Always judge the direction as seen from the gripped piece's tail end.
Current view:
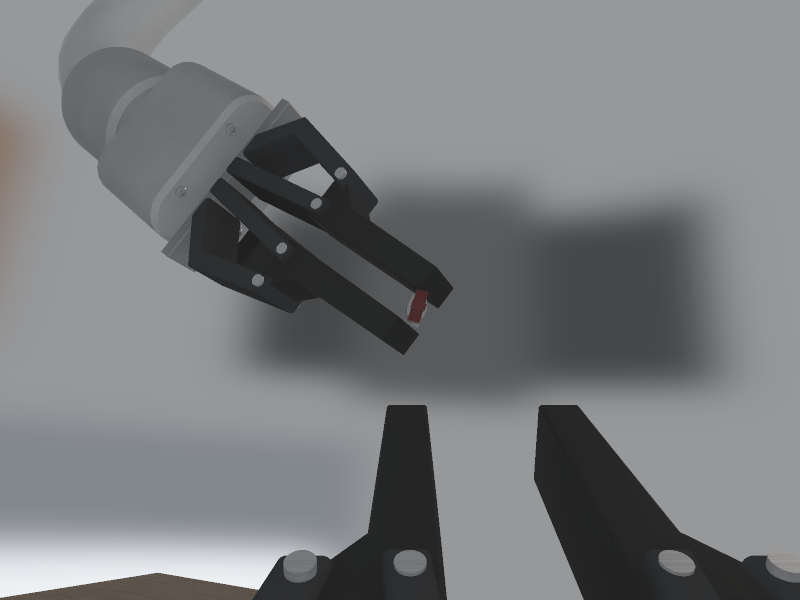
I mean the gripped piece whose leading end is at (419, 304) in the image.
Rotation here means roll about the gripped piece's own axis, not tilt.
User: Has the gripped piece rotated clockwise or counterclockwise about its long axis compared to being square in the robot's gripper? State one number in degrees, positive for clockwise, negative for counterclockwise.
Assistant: +19.4

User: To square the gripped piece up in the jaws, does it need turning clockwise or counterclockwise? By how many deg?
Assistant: 19.4° counterclockwise
